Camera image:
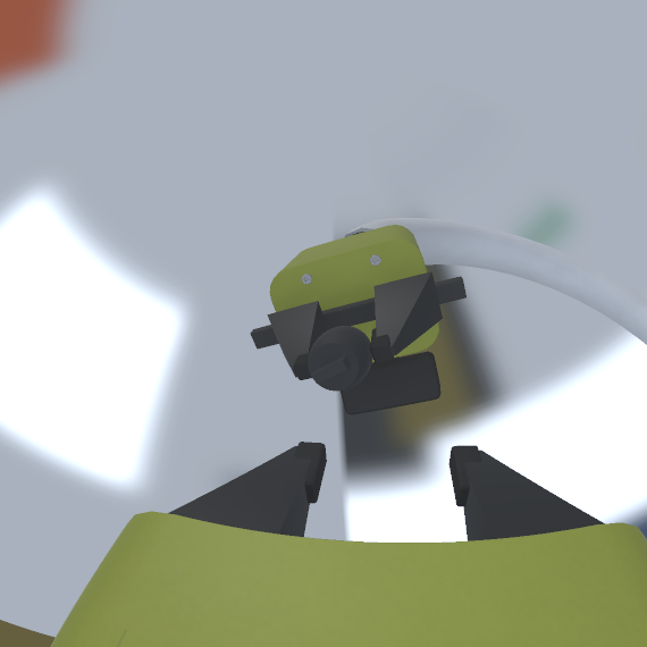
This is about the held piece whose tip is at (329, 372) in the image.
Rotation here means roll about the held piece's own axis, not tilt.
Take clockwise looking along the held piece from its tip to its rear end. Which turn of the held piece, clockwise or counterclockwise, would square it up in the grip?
clockwise

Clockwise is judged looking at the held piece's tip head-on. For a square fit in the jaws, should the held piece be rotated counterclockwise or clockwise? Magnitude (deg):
clockwise, 12°

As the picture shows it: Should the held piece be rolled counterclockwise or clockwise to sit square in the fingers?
clockwise

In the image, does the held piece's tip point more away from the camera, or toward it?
toward
